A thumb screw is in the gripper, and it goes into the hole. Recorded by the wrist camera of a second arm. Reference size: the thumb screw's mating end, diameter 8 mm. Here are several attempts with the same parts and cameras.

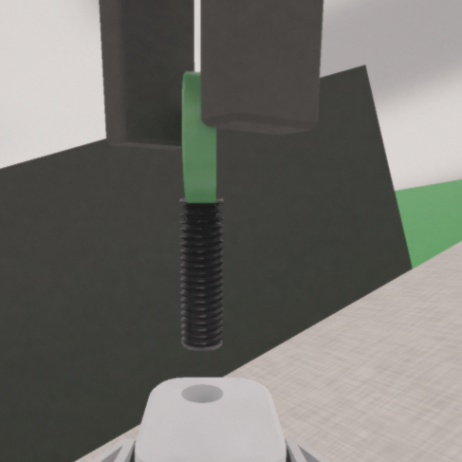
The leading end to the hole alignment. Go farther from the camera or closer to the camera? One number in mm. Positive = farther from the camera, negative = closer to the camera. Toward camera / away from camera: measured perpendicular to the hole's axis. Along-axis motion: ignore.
0.0

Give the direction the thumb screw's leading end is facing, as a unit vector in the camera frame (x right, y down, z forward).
[0.00, 0.97, 0.23]

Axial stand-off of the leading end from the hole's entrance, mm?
10.0 mm

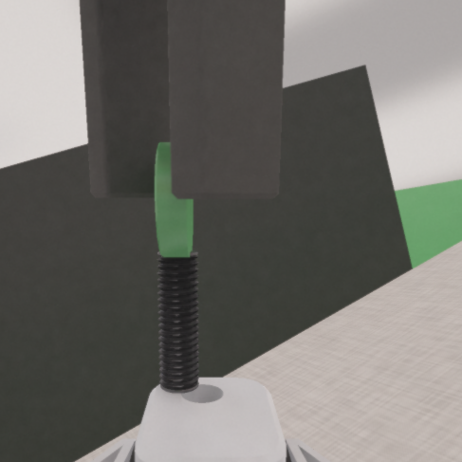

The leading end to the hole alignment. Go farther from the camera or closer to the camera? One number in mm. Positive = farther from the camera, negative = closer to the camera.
-2.8

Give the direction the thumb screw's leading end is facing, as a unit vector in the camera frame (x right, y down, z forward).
[0.00, 0.98, 0.19]

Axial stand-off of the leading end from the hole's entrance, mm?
0.3 mm

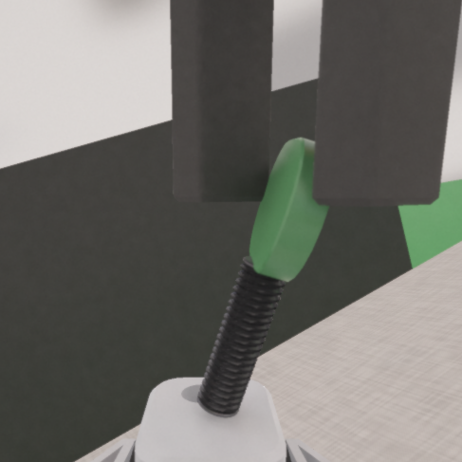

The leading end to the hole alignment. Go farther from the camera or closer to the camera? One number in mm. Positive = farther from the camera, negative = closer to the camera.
7.3

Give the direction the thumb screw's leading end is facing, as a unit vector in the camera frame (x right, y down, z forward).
[-0.29, 0.91, 0.30]

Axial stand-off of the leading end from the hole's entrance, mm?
1.2 mm

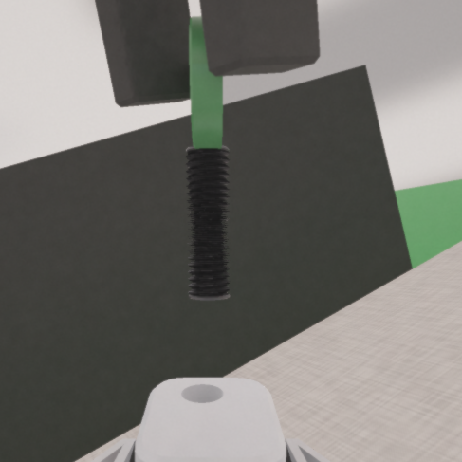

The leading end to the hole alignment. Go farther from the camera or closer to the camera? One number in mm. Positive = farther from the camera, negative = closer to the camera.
-1.2

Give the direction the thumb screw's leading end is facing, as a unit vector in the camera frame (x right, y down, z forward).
[0.01, 0.99, 0.14]

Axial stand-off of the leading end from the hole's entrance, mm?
18.8 mm

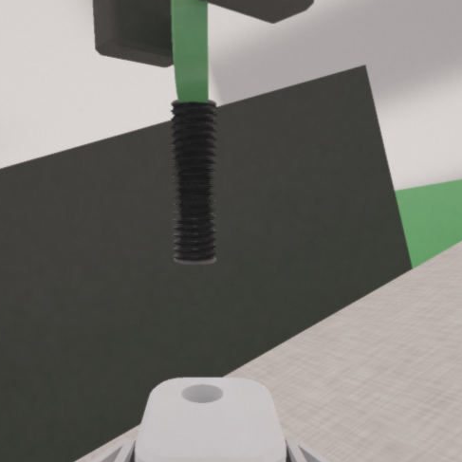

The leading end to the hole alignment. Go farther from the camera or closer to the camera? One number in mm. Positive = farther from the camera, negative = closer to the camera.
-0.4

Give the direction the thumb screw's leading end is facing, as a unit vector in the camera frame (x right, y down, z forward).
[0.00, 0.97, 0.23]

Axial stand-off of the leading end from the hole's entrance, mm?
25.7 mm

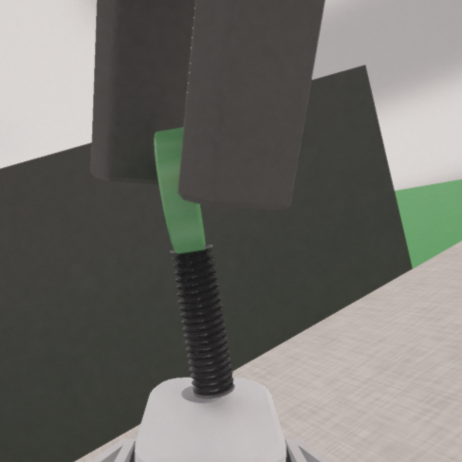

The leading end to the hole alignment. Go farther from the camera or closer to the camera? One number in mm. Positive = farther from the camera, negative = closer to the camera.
3.5

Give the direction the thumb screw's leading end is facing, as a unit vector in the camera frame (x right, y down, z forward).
[0.15, 0.98, 0.14]

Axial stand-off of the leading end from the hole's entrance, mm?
2.1 mm

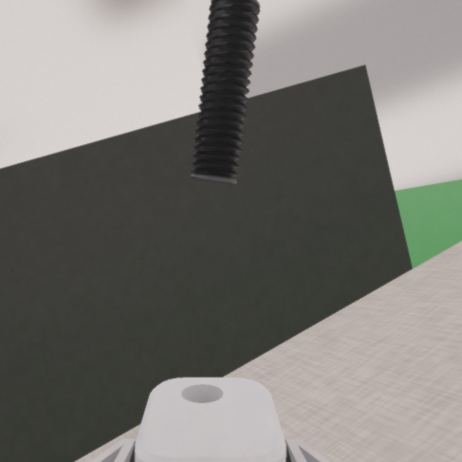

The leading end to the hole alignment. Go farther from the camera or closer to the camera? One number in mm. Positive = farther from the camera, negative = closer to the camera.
3.5

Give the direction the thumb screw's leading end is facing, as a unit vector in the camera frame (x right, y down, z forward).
[-0.13, 0.97, 0.20]

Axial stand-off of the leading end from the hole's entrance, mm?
39.6 mm

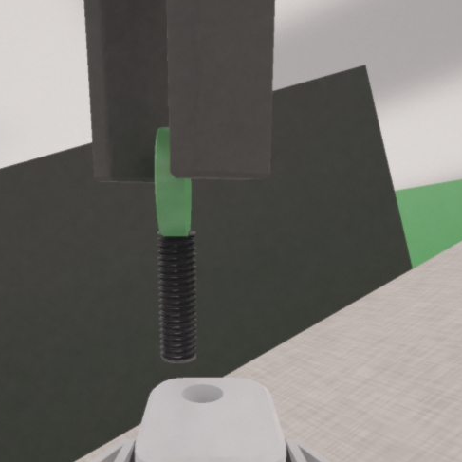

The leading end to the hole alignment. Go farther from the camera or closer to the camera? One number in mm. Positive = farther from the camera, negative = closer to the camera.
-10.5

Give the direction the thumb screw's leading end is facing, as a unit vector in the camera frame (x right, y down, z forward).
[0.00, 0.97, 0.23]

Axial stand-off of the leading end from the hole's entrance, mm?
3.5 mm
